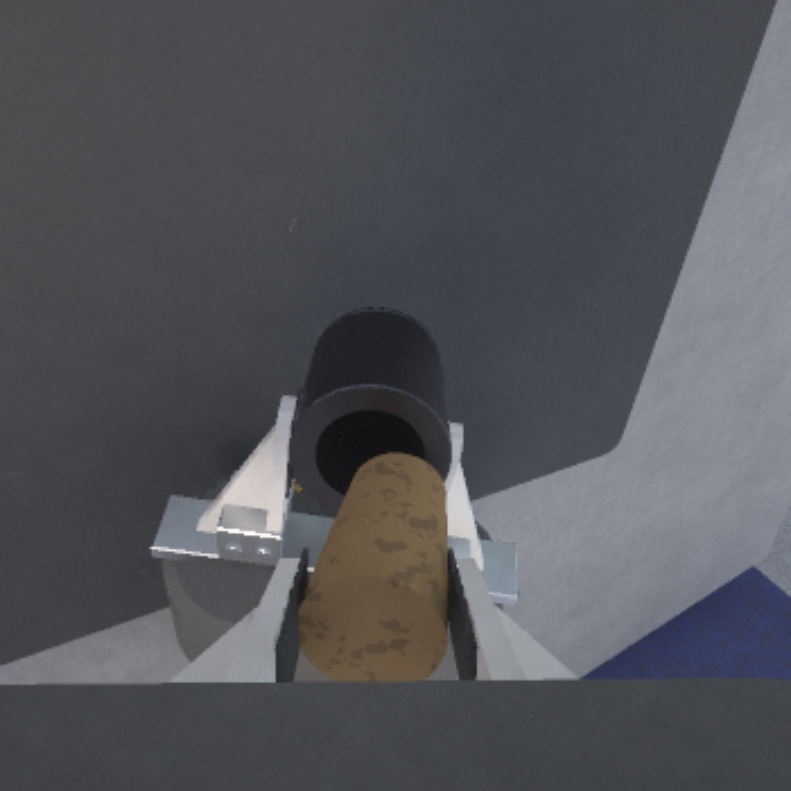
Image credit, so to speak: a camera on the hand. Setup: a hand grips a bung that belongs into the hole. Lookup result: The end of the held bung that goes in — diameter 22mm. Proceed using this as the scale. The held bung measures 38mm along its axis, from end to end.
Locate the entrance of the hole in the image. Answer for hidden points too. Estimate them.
(370, 457)
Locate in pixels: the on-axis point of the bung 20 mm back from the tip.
(385, 558)
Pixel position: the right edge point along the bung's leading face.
(446, 499)
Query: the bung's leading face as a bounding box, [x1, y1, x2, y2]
[351, 453, 446, 533]
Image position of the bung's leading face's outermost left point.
(351, 489)
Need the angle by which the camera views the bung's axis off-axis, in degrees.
35
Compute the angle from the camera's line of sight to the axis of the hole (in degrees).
34
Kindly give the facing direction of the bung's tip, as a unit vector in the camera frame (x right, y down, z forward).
[0.10, -0.42, 0.90]
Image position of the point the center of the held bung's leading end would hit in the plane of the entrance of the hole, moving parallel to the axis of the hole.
(398, 483)
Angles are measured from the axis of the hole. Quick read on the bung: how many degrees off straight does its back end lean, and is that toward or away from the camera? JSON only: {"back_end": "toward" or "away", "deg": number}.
{"back_end": "toward", "deg": 3}
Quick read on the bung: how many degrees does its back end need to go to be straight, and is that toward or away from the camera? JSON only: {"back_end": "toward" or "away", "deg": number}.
{"back_end": "away", "deg": 3}
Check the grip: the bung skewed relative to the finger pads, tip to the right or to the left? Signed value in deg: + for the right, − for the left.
8
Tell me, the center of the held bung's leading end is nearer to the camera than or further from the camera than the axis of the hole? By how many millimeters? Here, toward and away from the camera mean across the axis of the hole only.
6.2 mm further
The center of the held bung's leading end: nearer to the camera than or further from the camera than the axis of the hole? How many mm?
6.2 mm further
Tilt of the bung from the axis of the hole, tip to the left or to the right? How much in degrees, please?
6° right
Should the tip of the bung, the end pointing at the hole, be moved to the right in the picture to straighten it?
No
